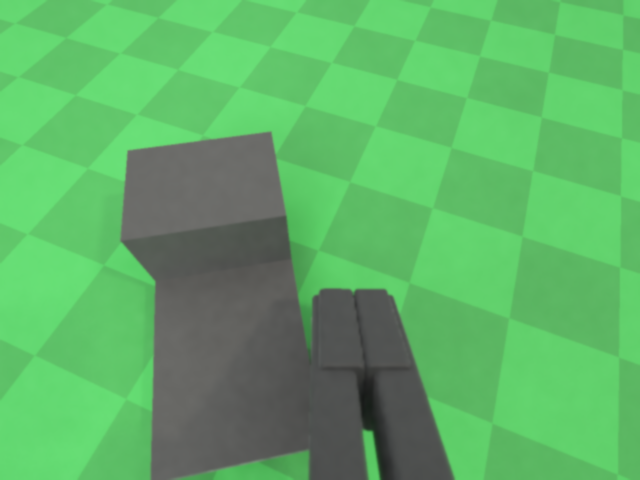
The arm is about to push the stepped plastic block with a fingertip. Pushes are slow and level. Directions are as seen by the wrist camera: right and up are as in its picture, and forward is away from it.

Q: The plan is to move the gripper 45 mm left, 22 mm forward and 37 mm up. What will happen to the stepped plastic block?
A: It slides, and turns counterclockwise by about 30° (seen from above).
